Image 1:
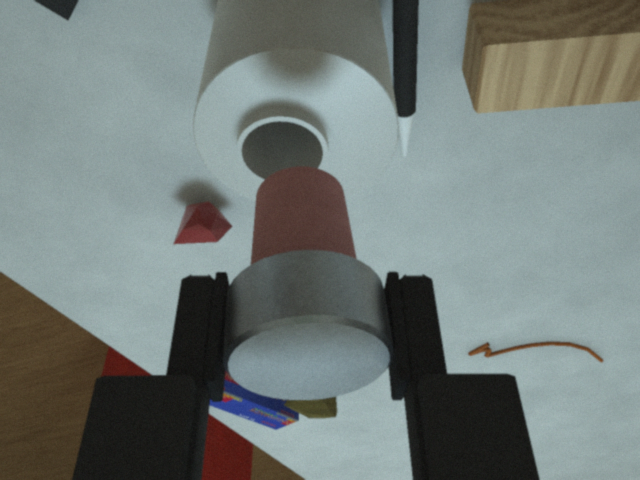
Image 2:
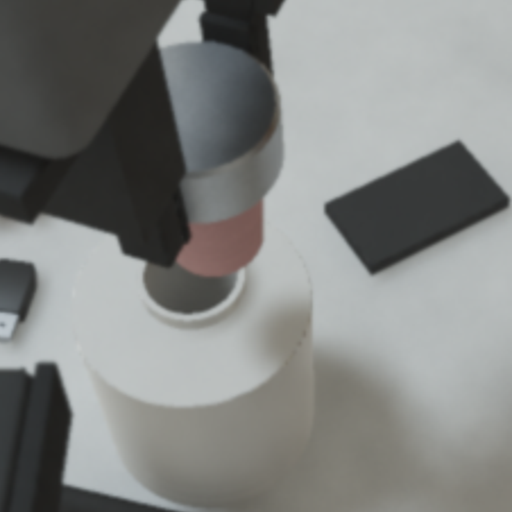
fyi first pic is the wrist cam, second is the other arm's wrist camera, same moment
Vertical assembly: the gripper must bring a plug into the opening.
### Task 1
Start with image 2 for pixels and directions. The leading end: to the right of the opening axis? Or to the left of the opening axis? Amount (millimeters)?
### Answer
7.6 mm right

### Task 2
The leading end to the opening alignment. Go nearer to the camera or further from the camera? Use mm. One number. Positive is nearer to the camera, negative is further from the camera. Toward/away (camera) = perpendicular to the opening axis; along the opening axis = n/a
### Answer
-11.7

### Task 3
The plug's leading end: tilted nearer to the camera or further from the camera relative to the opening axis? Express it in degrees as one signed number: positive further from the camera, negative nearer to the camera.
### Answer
2.4

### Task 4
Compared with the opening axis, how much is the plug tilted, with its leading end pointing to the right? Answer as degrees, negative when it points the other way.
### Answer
1.4
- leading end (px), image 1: (300, 199)
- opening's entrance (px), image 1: (282, 153)
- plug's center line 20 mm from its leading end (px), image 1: (303, 260)
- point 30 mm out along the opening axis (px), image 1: (279, 226)
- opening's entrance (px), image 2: (190, 273)
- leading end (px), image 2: (215, 235)
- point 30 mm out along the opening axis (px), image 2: (178, 204)
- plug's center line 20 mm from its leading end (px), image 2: (207, 184)
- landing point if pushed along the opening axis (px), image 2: (225, 306)
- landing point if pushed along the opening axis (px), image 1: (301, 121)

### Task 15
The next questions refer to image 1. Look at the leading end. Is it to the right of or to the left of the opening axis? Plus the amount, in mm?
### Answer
5.4 mm right
